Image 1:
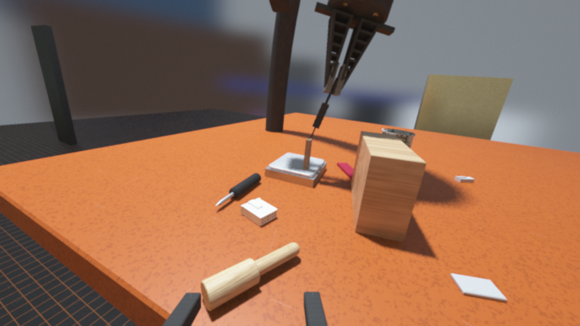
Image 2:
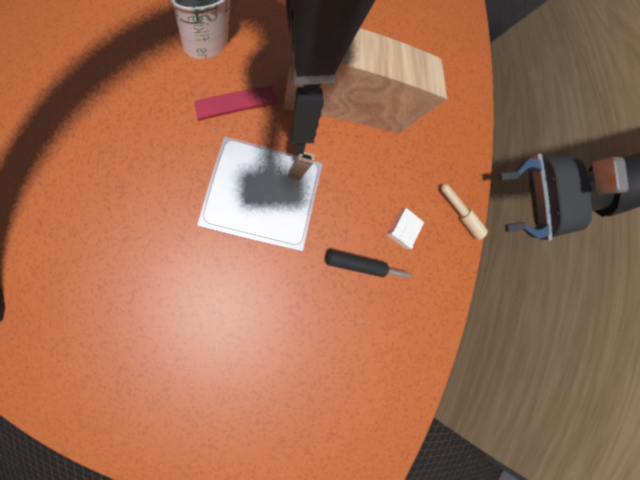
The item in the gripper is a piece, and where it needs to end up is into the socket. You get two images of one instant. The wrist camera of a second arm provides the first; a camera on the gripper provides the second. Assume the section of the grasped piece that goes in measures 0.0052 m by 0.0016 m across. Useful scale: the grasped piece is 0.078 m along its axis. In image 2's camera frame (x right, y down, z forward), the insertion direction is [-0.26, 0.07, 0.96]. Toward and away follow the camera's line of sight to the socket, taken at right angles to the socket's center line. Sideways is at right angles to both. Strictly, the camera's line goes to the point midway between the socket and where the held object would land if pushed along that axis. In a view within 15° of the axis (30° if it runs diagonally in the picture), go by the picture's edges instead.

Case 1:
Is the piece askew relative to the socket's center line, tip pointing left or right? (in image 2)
Right
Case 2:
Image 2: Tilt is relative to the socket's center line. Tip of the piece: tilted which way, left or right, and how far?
13° to the right
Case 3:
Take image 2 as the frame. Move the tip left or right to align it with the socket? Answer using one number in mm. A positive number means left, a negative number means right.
-4.9
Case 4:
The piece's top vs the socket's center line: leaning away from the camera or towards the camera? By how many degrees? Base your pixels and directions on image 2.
Away, 12°
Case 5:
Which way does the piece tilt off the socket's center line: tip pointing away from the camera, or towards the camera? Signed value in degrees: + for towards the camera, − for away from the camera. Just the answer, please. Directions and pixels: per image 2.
12
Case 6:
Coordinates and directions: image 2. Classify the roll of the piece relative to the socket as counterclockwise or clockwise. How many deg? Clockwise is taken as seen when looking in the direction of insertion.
Can't tell exactly from this view: probably between 7° clockwise and 22° counterclockwise. A closer look or another angle would help.
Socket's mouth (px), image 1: (309, 139)
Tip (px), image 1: (310, 137)
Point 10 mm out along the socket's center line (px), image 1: (310, 131)
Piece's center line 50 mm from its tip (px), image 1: (327, 100)
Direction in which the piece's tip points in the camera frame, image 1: [-0.38, 0.89, 0.24]
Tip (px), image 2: (299, 153)
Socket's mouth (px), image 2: (307, 156)
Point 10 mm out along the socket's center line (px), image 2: (311, 150)
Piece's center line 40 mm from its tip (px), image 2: (308, 102)
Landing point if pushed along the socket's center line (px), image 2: (299, 153)
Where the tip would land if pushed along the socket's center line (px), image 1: (310, 138)
